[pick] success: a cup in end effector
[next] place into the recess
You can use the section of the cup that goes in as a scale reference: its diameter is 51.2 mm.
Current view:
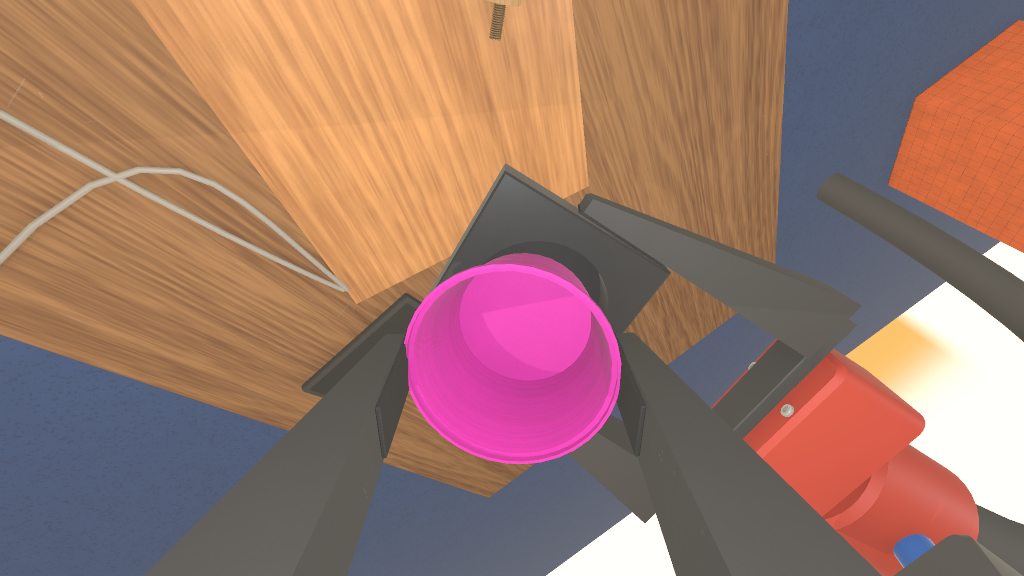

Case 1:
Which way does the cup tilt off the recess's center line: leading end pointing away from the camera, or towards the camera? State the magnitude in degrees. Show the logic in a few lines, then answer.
Leading end at (524, 320)
30 mm back along its center line: (513, 354)
If it were straight, that would be at (527, 363)
The difference has a component of 9.6 px towards the camera
At about 2.74 px/mm, that's 9.6 / 2.74 = 3.5 mm
Its rear end leans asin(3.5 / 30) = 7° that way, so its leading end points away from the camera
=> Away, 7°
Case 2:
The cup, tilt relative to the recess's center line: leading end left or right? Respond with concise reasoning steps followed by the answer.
Leading end at (524, 320)
30 mm back along its center line: (513, 354)
If it were straight, that would be at (527, 363)
The difference has a component of 12.4 px left
At about 3.19 px/mm, that's 12.4 / 3.19 = 3.9 mm
Its rear end leans asin(3.9 / 30) = 7° that way, so its leading end points right
=> Right
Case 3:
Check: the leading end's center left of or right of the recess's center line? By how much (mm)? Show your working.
Leading end at (524, 320), recess at (536, 309)
Gap along the axis ≈ 6.4 mm
Pushed straight in, it lands at (523, 312)
Its miss has a component of 12.6 px left
Scale that way ≈ 2.6 px/mm
Offset = 12.6 / 2.6 = 4.8 mm
=> Left, 4.8 mm
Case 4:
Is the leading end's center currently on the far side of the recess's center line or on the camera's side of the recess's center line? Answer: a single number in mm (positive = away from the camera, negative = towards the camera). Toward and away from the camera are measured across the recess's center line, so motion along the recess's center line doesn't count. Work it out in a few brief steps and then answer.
Leading end at (524, 320), recess at (536, 309)
Gap along the axis ≈ 6.4 mm
Pushed straight in, it lands at (523, 312)
Its miss has a component of 1.5 px away from the camera
Scale that way ≈ 2.33 px/mm
Offset = 1.5 / 2.33 = 0.6 mm
=> 0.6
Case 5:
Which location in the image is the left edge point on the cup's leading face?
(458, 323)
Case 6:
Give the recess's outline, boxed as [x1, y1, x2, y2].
[465, 241, 608, 370]
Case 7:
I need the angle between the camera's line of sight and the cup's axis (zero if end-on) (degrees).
22°
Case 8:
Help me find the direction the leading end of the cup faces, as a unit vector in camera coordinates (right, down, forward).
[0.13, -0.29, 0.95]
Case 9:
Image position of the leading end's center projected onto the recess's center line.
(537, 317)
